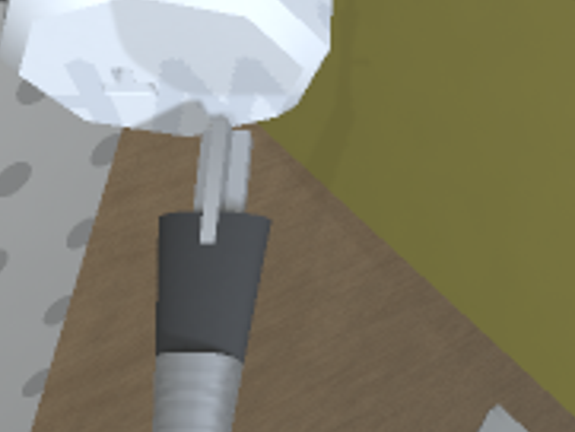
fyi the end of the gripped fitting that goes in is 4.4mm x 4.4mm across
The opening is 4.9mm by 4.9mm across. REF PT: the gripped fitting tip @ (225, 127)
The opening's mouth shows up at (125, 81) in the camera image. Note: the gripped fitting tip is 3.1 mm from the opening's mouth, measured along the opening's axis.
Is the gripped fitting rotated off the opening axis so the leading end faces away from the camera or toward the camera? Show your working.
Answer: If it were straight, the gripped fitting would be seen about 63° from end-on
It's seen about 66° from end-on
Its back end leans 66 - 63 = 3° away from the camera, so its leading end points toward the camera
Answer: Toward
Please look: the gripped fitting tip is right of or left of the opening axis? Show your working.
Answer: Leading end at (225, 127), opening at (125, 81)
Gap along the axis ≈ 3.1 mm
Pushed straight in, it lands at (227, 97)
Its miss has a component of 103.2 px right
Scale that way ≈ 11.15 px/mm
Offset = 103.2 / 11.15 = 9.3 mm
Answer: Right
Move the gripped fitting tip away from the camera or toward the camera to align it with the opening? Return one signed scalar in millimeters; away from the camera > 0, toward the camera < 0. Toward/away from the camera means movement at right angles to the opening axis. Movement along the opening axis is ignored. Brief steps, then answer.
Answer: Leading end at (225, 127), opening at (125, 81)
Gap along the axis ≈ 3.1 mm
Pushed straight in, it lands at (227, 97)
Its miss has a component of 6.8 px away from the camera
Scale that way ≈ 5.18 px/mm
Offset = 6.8 / 5.18 = 1.3 mm
Answer: -1.3
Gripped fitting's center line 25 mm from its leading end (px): (195, 395)
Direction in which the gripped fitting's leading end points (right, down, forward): [0.02, -0.90, 0.43]
